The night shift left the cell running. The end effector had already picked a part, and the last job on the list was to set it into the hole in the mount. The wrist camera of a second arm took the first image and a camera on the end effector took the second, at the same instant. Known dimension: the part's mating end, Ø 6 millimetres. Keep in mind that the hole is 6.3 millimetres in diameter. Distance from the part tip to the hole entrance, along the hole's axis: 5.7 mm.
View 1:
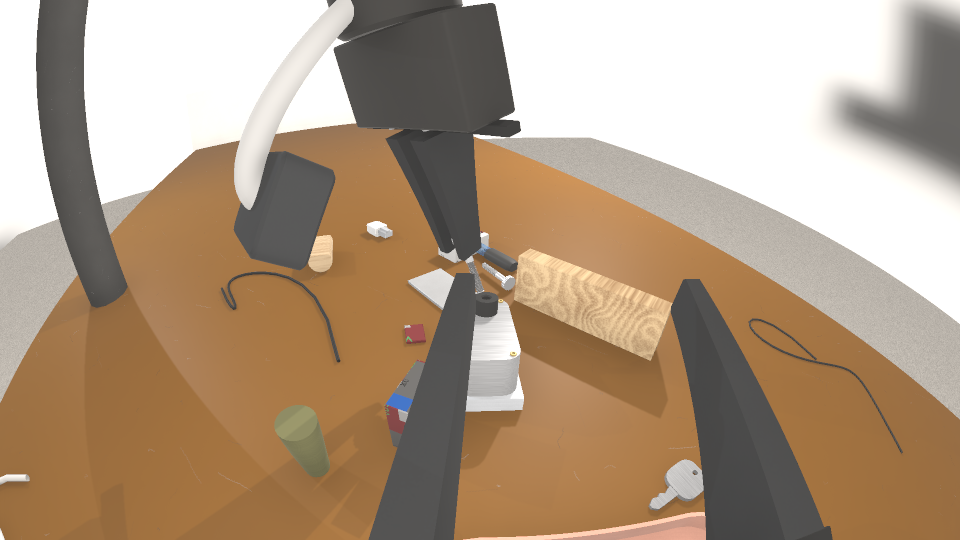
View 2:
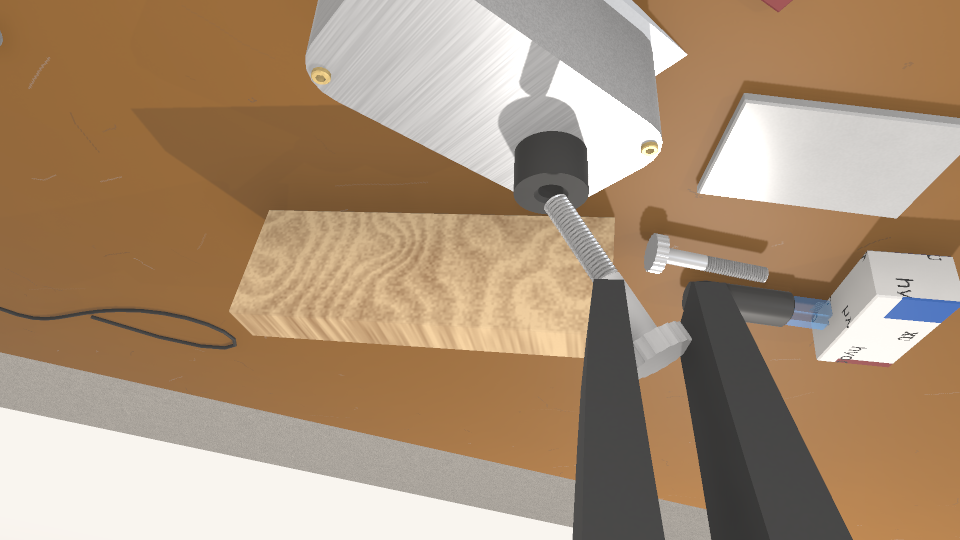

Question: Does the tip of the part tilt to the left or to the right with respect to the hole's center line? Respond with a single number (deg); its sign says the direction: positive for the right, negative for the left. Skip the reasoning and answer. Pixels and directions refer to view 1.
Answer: 22.0

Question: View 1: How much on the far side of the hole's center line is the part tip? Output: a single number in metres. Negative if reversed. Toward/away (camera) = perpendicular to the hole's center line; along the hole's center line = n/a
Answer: -0.0036

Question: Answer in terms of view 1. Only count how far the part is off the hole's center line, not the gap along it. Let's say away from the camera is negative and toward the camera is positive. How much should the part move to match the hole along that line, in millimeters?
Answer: -3.6 mm

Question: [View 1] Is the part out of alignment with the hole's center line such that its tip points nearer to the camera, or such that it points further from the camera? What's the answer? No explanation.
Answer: nearer

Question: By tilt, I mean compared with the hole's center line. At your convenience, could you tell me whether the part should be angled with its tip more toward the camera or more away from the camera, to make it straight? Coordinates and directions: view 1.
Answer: Away

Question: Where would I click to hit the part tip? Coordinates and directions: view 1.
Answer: (480,292)

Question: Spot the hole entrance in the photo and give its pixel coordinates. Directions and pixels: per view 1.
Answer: (486,297)

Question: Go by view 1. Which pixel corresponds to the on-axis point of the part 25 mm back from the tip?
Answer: (469,259)

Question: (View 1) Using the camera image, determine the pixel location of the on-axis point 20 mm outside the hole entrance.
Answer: (487,272)

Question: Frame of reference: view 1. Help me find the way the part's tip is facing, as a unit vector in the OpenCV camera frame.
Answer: [0.34, 0.94, 0.06]

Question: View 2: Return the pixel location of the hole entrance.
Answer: (551,194)

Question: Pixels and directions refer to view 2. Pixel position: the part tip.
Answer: (554,202)

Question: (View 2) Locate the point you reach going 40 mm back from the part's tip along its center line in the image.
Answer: (653,347)

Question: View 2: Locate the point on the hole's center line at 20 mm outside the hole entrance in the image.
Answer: (551,268)

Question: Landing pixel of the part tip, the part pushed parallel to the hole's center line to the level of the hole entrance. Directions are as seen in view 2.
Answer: (554,181)

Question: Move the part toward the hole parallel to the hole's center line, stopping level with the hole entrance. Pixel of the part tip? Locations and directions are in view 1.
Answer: (480,299)

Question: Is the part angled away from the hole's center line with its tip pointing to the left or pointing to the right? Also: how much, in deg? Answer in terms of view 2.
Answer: left, 28.7°

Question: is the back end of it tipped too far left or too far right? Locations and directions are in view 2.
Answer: right
